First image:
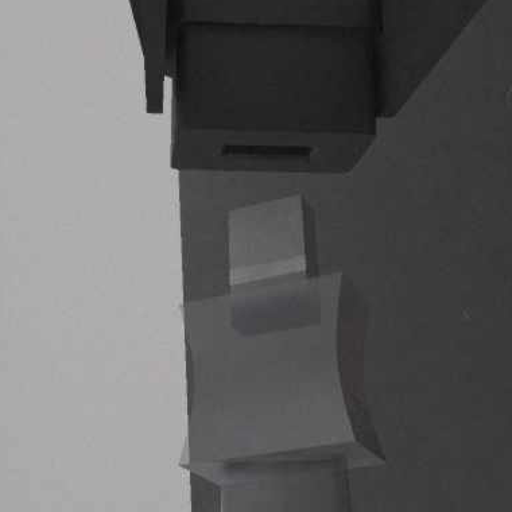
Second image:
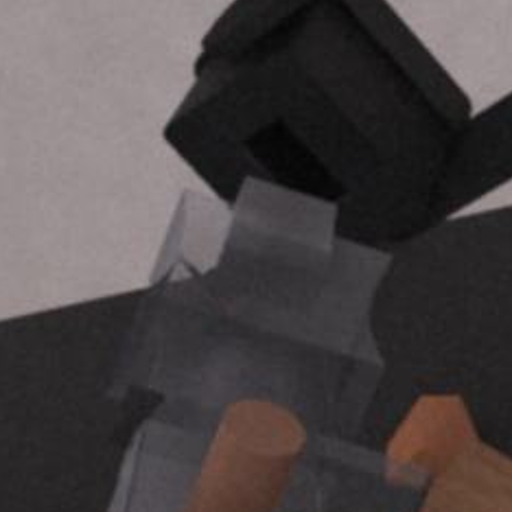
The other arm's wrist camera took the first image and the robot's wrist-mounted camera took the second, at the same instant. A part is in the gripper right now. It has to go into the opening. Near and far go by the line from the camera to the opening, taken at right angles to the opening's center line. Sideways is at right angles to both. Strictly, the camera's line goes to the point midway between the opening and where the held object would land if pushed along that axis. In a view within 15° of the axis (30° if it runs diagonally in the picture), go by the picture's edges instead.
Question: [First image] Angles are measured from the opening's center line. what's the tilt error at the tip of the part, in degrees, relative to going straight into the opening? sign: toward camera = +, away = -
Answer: -13.7°
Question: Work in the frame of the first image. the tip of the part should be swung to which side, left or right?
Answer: right
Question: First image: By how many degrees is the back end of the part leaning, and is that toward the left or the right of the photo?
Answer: 1.7°, toward the right.
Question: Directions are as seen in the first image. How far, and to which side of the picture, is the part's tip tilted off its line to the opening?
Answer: 1.7° to the left
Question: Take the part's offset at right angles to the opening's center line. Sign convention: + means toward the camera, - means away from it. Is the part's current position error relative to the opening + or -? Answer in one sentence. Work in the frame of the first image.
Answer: The error is +.
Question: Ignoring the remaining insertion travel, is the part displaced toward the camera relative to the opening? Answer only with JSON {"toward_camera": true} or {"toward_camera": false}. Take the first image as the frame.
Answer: {"toward_camera": true}
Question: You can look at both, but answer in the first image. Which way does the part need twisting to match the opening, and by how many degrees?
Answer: Clockwise, 30.4°
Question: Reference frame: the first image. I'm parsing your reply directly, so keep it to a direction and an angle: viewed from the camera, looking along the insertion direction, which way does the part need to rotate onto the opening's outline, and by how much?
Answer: clockwise 30.4°
